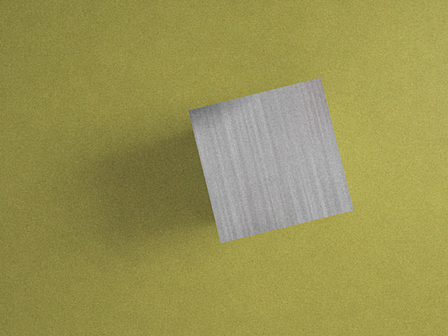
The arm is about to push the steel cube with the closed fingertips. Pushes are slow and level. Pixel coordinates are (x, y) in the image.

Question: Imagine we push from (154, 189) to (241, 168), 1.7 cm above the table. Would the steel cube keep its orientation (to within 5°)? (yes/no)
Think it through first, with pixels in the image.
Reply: In the image, it goes mostly right.
The center of mass is at (271, 160).
The push's line passes through the center of mass.
Pushing right, through the center of mass, slides it with almost no turn.
Answer: yes
